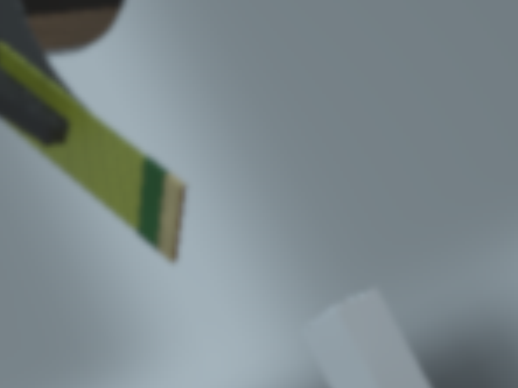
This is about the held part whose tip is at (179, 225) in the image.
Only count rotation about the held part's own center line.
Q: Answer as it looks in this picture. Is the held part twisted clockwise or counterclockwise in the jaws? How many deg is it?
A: counterclockwise, 19 degrees
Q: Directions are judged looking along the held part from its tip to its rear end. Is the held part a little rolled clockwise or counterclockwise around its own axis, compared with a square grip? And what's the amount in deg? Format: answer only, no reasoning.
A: counterclockwise, 19 degrees
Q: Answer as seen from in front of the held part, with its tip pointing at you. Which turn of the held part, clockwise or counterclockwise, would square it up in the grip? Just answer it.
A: clockwise
